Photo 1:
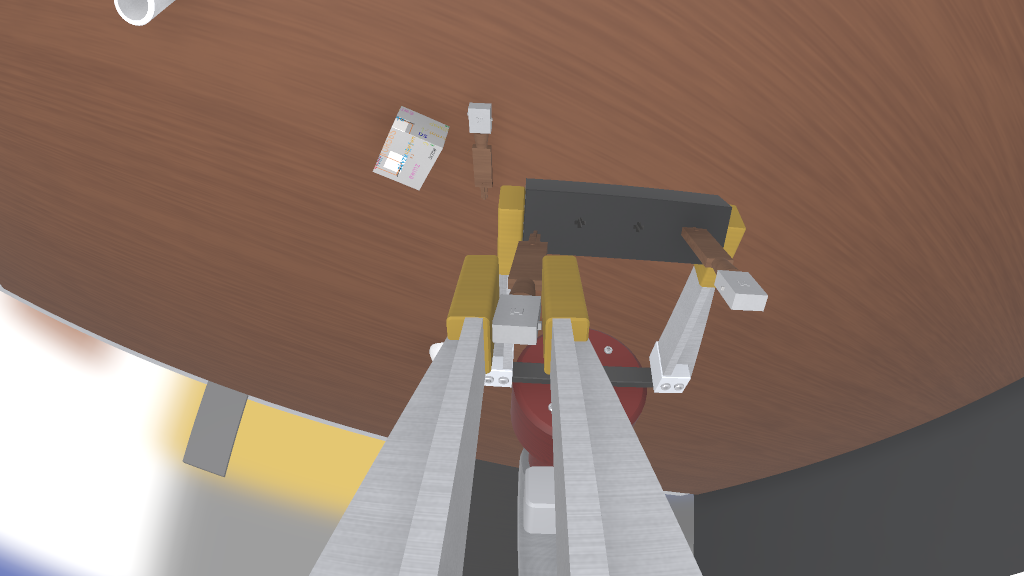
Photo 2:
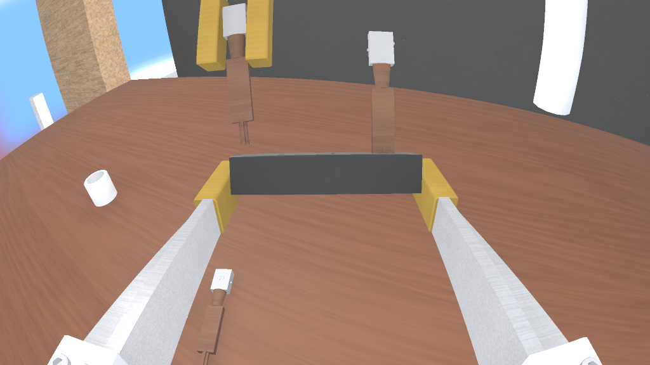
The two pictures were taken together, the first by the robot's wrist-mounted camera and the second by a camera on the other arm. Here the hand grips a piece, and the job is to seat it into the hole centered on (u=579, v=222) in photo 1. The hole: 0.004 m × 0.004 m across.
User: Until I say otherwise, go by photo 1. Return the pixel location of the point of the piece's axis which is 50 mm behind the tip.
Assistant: (520, 303)

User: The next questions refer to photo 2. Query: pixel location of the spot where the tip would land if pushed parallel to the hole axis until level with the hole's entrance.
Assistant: (245, 155)

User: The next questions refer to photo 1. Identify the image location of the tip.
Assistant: (535, 235)

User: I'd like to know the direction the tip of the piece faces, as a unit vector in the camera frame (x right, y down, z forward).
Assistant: [0.12, -0.46, 0.88]

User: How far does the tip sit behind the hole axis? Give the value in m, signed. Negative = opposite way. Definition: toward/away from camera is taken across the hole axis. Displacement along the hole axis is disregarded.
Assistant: 0.0004

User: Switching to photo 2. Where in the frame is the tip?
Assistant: (245, 144)

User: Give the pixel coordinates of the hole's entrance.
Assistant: (282, 154)

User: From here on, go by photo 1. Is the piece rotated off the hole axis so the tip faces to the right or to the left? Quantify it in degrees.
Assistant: Right, 5 degrees

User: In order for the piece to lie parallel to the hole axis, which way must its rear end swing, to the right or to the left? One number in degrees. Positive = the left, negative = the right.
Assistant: -5

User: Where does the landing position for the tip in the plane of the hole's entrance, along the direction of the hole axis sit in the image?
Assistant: (535, 230)

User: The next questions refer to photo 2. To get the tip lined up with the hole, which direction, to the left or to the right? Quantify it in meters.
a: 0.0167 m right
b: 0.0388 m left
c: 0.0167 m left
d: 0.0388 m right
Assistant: a

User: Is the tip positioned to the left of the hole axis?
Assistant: Yes

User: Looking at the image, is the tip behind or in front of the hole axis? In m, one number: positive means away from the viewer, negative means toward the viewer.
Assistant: -0.0006

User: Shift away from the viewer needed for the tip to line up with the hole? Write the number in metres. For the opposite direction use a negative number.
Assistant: 0.0006
